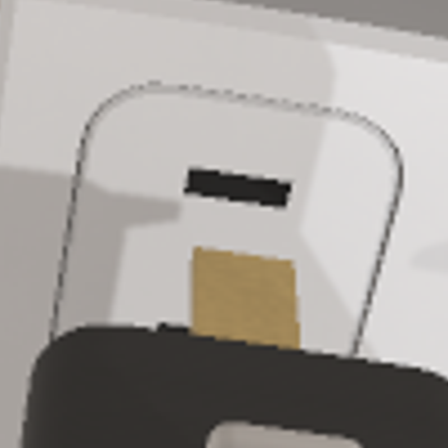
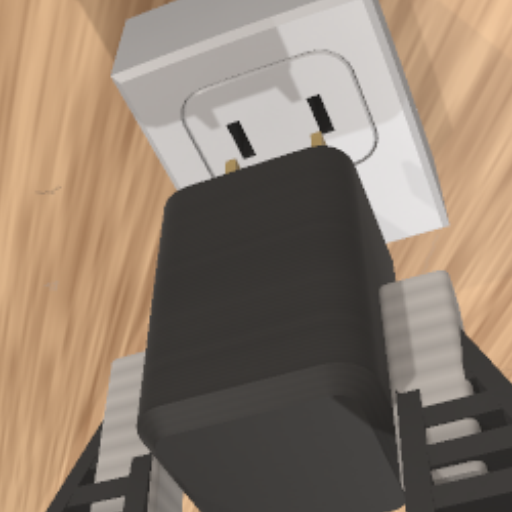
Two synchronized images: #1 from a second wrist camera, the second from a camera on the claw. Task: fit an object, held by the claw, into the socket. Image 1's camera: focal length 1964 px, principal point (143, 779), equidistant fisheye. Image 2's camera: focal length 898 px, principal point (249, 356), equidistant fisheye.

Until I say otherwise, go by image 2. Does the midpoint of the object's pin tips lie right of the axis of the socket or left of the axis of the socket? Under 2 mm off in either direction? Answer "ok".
ok
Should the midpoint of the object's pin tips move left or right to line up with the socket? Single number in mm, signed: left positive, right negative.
-0.1
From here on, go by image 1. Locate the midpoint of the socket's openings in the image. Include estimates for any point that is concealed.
(220, 266)
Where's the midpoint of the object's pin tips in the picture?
(223, 341)
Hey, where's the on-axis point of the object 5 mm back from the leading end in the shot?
(224, 387)
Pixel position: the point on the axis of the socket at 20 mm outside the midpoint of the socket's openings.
(226, 446)
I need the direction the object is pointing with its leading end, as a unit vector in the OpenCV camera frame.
[0.01, -0.74, 0.67]
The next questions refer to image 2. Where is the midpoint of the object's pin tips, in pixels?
(280, 161)
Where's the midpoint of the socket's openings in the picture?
(280, 127)
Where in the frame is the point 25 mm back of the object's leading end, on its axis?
(283, 281)
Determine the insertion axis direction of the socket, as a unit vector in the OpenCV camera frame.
[0.01, -0.74, 0.67]
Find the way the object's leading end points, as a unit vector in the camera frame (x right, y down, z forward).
[0.01, -0.74, 0.67]
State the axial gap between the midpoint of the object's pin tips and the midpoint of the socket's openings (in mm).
8.8
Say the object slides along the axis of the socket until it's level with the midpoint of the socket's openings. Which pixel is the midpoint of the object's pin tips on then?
(280, 127)
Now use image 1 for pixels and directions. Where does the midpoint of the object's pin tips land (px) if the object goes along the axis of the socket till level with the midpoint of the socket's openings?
(221, 268)
